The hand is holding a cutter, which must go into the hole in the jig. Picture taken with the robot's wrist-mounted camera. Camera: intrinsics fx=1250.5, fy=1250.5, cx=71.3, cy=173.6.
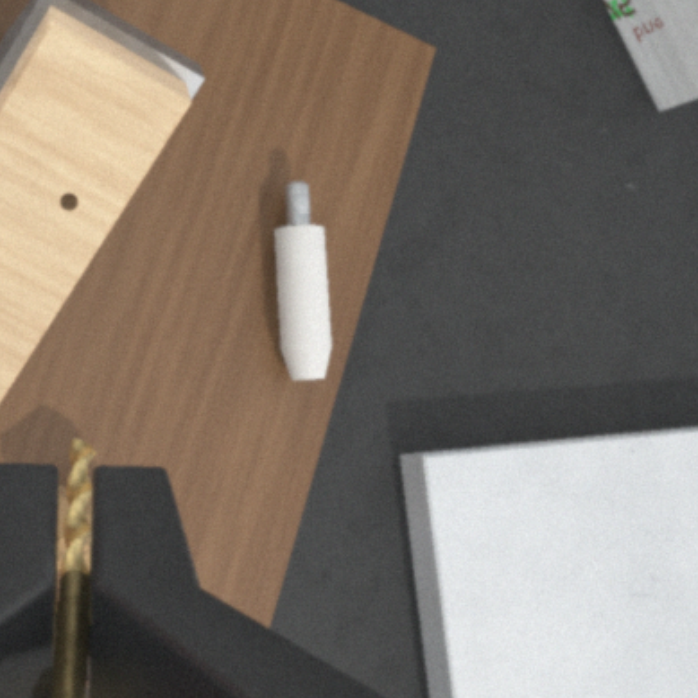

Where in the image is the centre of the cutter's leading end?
(82, 446)
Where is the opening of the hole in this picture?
(69, 201)
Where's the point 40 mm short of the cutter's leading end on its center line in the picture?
(70, 658)
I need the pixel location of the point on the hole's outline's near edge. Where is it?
(69, 193)
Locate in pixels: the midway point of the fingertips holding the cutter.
(73, 553)
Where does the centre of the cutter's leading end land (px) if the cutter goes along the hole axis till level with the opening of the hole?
(85, 213)
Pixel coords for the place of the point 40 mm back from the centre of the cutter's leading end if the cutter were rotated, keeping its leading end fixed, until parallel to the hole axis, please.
(79, 665)
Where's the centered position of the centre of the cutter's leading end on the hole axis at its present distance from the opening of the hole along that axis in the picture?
(57, 430)
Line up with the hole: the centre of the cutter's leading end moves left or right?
Left
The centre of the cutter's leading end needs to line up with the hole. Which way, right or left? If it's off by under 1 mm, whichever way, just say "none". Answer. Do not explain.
Left
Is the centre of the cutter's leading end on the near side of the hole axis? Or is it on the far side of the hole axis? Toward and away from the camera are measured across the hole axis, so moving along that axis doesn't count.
Far side
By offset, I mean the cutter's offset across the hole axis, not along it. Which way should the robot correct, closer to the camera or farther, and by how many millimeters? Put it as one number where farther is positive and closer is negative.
-2 mm
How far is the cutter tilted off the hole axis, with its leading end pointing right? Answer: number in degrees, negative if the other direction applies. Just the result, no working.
1
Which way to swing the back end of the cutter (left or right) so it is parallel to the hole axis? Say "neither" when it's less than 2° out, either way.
neither
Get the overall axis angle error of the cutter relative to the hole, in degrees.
2°
